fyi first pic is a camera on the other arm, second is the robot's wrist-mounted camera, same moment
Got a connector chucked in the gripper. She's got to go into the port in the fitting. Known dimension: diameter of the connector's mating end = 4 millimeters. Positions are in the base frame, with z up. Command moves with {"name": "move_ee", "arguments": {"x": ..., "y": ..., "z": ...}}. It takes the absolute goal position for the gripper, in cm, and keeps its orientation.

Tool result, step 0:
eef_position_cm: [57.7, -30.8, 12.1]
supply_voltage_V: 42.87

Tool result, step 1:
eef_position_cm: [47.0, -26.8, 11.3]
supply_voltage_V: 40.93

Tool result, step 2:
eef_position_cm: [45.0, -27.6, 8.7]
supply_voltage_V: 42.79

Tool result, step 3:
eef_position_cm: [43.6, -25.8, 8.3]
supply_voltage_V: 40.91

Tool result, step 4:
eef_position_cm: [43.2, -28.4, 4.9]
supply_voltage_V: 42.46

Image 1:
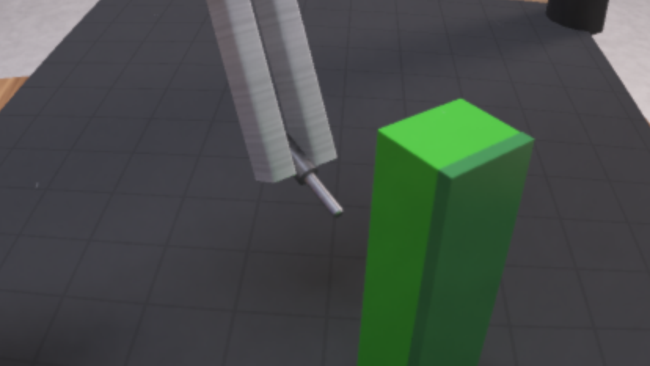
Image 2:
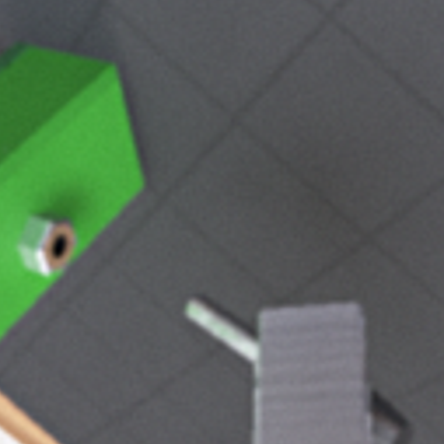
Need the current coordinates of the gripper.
[43.2, -28.4, 4.9]
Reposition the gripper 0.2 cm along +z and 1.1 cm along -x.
{"name": "move_ee", "arguments": {"x": 42.1, "y": -28.4, "z": 5.1}}
